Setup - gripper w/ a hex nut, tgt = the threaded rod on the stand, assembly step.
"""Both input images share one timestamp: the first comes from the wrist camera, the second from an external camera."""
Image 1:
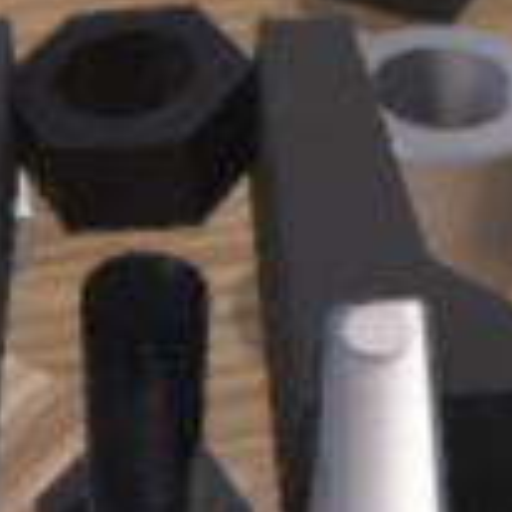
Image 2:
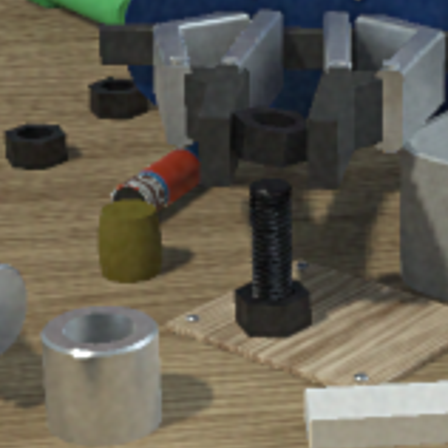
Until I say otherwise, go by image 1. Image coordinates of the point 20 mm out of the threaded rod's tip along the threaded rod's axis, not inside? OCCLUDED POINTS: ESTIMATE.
[146, 118]
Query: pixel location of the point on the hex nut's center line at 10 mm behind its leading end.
[125, 74]
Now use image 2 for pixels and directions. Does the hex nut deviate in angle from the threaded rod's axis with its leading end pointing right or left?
Left
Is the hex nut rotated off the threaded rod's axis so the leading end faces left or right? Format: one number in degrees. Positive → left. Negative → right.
9
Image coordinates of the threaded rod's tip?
[270, 185]
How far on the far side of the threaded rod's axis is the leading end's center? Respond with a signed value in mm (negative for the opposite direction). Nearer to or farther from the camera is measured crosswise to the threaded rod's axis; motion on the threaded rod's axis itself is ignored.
-5.2
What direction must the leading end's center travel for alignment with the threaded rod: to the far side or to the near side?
Far side
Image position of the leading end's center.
[268, 154]
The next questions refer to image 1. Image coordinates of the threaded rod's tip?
[145, 289]
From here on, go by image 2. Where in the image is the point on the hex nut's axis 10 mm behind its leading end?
[272, 119]
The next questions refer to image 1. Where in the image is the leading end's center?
[142, 161]
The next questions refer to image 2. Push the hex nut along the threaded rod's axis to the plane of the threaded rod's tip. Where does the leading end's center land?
[269, 191]
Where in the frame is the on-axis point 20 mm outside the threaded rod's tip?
[268, 117]
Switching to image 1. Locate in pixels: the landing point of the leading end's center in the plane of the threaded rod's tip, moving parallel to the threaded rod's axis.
[142, 251]
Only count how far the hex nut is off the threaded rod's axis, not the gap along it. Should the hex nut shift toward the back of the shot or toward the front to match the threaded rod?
Toward the front
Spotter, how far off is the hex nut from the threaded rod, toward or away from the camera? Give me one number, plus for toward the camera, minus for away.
-5.2 mm
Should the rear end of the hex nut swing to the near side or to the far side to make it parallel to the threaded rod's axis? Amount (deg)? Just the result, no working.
2 degrees to the far side
